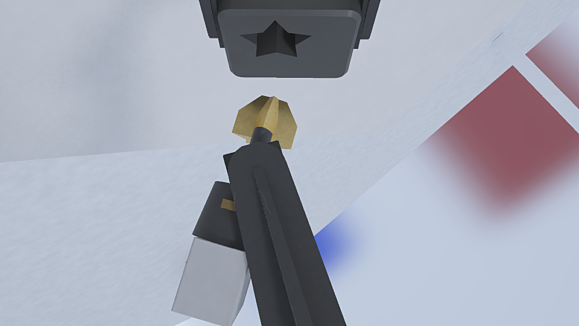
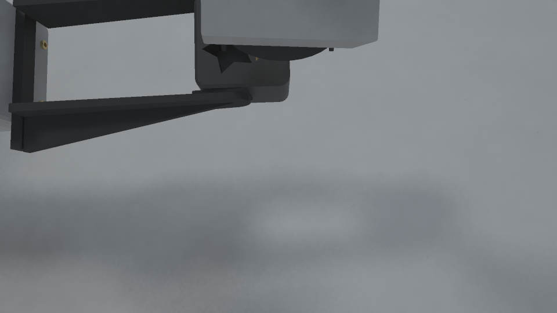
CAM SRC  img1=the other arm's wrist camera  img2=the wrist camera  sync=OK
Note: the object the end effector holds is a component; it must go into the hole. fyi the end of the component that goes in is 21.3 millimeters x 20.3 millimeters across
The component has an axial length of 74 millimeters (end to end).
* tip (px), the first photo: [274, 100]
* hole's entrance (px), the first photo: [275, 41]
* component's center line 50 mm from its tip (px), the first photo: [233, 236]
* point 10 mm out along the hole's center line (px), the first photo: [275, 68]
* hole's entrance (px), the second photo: [229, 48]
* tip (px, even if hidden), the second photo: [262, 36]
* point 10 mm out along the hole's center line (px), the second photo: [226, 39]
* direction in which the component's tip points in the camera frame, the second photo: [-0.14, -0.14, 0.98]
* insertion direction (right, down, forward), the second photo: [0.00, 0.13, 0.99]
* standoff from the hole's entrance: 14.0 mm
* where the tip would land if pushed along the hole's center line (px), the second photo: [263, 48]
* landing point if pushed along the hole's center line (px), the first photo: [275, 64]
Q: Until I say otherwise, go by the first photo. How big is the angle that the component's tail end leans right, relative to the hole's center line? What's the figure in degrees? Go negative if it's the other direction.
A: -15
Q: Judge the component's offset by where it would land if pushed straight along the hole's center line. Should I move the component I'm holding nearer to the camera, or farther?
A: I should move it nearer.
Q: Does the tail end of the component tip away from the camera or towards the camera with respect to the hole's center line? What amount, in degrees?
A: away, 8°
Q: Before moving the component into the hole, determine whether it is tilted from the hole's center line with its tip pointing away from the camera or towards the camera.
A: towards
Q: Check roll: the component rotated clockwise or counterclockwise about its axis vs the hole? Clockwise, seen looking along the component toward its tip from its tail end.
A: clockwise
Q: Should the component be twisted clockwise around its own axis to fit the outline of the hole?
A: no
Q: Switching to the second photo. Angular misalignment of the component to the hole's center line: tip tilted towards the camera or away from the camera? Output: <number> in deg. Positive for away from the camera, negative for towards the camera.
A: 17
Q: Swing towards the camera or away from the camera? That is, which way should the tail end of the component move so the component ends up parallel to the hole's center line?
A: away
